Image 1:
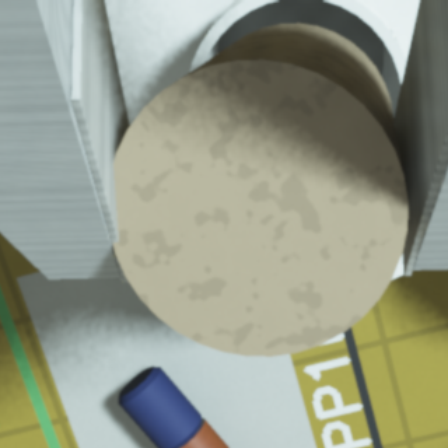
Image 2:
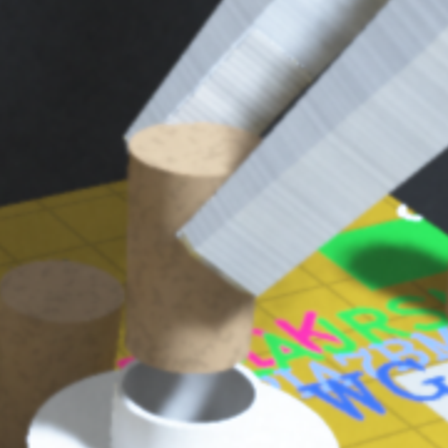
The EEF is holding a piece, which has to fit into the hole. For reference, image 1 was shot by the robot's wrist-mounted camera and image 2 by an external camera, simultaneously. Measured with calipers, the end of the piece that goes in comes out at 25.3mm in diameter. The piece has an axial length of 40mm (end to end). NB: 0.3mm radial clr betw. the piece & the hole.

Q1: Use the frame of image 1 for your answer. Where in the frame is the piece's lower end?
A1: [292, 128]
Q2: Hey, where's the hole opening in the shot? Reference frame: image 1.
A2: [298, 106]
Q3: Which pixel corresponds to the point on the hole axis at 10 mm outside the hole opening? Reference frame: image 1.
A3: [298, 121]
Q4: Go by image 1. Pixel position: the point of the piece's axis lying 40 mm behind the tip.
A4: [255, 215]
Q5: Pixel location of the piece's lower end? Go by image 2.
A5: [187, 345]
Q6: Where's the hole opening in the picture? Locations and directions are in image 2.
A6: [189, 388]
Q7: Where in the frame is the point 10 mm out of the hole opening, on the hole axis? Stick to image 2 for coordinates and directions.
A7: [194, 342]
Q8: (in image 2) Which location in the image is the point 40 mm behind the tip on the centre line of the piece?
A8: [200, 148]
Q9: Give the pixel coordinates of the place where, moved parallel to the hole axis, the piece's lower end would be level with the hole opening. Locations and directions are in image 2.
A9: [183, 387]
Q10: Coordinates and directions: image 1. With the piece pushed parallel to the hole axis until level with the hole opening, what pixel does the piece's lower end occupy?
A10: [293, 114]
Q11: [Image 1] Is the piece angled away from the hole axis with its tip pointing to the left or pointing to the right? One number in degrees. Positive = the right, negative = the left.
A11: 4
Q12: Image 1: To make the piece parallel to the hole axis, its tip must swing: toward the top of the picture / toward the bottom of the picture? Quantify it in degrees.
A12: 0 deg
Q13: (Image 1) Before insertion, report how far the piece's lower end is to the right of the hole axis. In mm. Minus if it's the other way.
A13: -0.7
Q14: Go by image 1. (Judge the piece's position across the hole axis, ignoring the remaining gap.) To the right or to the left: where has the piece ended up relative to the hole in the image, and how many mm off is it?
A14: To the left, 0.7 mm
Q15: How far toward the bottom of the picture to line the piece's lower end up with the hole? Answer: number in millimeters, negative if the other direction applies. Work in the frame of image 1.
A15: -1.0
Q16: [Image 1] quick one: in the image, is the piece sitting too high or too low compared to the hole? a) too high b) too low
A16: b
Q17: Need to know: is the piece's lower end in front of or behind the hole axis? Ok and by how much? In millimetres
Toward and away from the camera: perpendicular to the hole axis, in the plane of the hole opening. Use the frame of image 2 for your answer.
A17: behind, 0.3 mm
